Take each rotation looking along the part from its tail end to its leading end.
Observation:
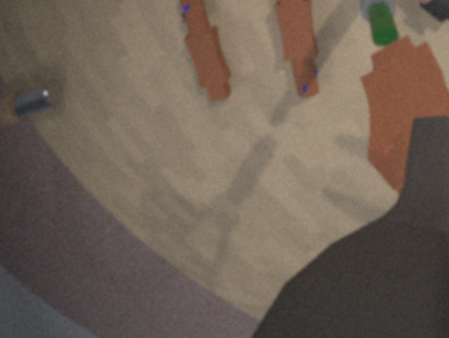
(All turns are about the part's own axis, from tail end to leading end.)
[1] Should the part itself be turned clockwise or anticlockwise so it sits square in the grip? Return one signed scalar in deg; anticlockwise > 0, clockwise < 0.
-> -19

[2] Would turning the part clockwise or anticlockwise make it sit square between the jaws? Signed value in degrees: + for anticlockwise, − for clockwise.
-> -19
